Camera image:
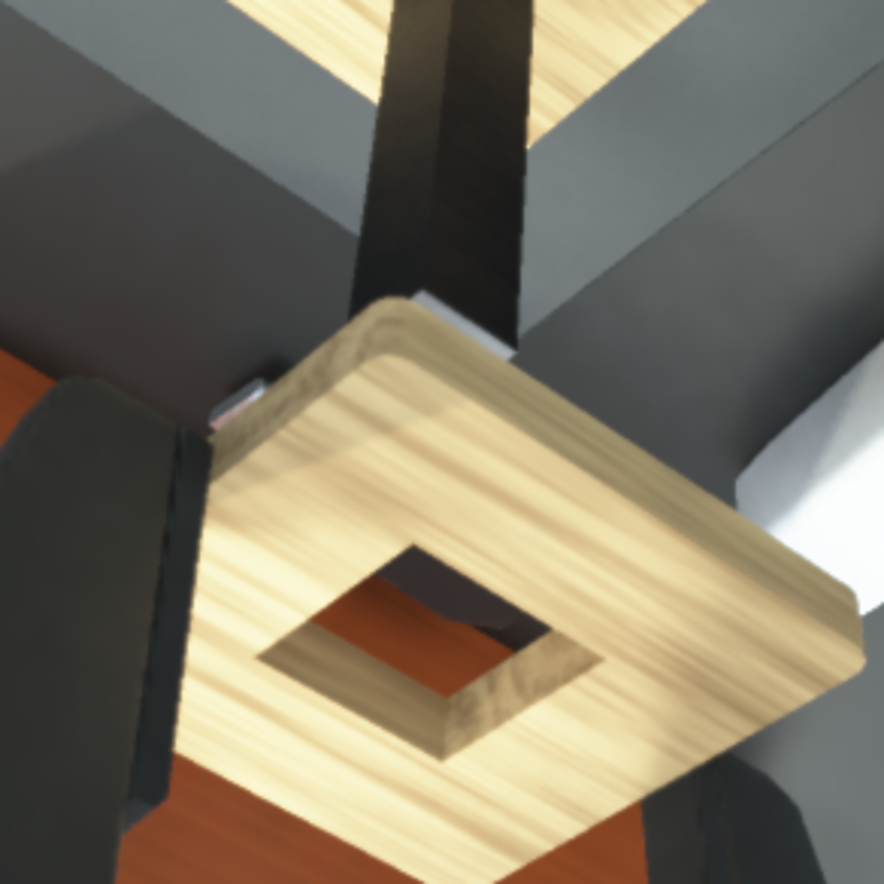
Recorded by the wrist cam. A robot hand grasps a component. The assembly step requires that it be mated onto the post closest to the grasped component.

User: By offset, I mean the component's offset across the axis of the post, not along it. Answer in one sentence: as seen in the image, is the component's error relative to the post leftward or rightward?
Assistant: Its error is rightward.

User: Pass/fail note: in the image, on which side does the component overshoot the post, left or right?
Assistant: Right

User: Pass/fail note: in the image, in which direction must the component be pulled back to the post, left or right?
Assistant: Left
